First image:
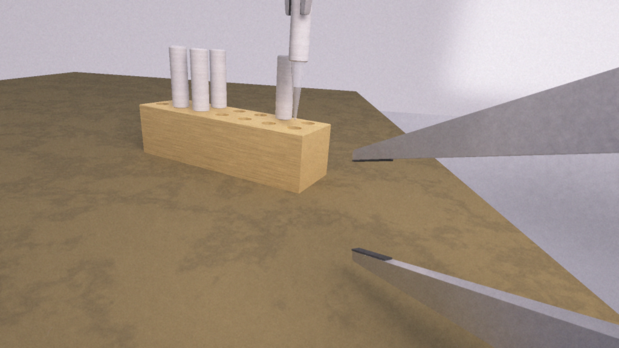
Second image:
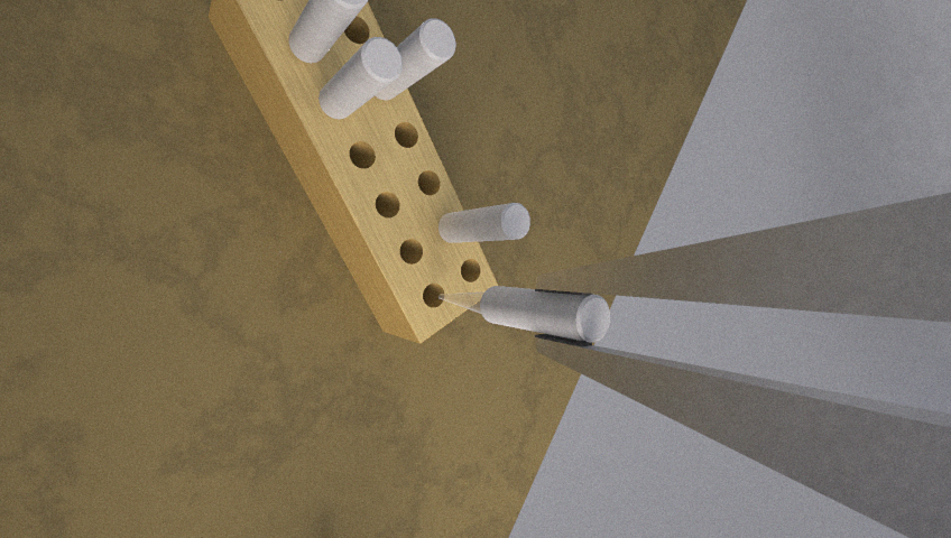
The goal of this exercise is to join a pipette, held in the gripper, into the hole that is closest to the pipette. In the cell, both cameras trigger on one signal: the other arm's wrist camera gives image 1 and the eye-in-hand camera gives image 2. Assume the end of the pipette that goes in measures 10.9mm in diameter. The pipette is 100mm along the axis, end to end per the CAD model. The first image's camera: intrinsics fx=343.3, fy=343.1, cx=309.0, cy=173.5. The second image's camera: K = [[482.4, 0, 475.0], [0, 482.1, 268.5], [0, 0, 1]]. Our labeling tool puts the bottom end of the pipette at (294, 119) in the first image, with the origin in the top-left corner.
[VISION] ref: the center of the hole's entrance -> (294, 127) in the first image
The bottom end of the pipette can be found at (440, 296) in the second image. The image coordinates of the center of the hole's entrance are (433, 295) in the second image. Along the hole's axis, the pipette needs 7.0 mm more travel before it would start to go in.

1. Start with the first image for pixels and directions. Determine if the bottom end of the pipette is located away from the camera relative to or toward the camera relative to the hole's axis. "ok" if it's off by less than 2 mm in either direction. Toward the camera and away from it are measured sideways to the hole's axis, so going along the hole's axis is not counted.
ok

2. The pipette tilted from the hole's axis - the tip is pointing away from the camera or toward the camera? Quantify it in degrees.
0°
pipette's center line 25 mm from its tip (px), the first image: (296, 88)
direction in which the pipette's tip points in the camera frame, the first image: [-0.07, 0.94, 0.35]
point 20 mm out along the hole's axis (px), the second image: (454, 298)
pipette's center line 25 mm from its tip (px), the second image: (467, 300)
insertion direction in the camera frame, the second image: [-0.54, -0.02, 0.84]
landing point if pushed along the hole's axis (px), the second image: (433, 295)
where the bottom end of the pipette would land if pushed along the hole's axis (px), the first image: (294, 127)
